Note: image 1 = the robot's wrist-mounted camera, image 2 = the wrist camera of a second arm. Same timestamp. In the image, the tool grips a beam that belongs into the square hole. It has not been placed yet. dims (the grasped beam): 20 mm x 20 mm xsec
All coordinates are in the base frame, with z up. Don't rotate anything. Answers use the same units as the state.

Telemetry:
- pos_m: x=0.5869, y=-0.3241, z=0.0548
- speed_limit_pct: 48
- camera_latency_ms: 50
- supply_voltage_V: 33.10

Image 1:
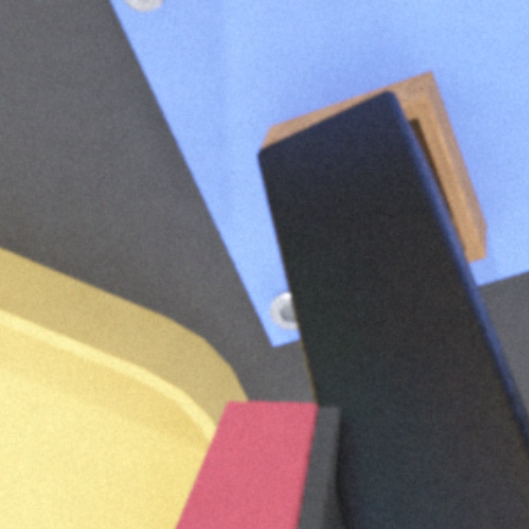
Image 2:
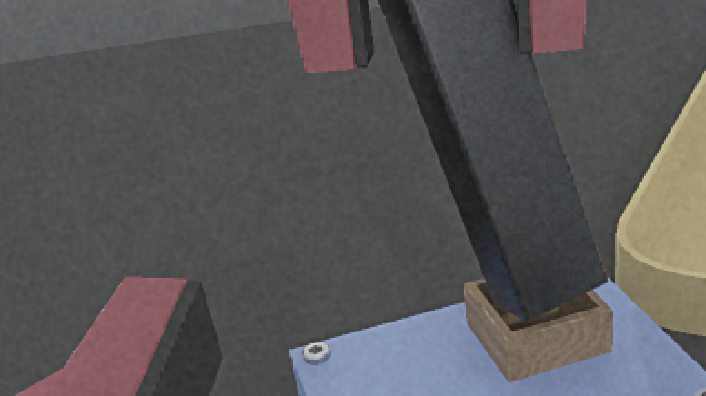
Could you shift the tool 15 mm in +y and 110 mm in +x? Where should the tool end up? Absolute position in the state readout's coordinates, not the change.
x=0.6969, y=-0.3091, z=0.0548
